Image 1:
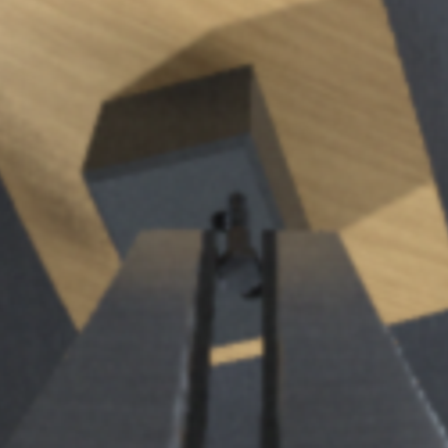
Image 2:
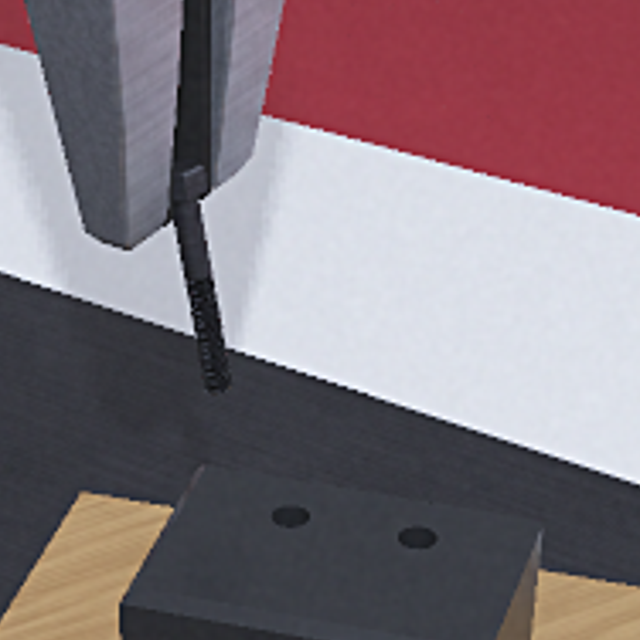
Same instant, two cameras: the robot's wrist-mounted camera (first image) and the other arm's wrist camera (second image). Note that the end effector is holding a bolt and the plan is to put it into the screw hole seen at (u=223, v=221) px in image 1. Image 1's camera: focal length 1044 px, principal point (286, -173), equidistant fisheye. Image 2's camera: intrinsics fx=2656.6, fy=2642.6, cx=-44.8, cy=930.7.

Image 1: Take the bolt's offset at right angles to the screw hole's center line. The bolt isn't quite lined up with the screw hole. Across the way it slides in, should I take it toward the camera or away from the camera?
away
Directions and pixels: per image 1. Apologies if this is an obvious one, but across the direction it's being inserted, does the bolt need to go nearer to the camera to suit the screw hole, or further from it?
further
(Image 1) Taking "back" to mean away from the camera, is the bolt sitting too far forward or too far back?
too far forward
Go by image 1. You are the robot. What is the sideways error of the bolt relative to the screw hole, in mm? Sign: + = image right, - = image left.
+1.7 mm
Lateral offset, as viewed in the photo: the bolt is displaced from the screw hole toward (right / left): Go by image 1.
Right
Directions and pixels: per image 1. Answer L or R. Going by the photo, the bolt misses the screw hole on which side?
R
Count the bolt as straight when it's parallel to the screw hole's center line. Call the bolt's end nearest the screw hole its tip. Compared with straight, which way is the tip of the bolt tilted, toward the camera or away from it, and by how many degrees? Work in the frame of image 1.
Away from the camera, 14.0°
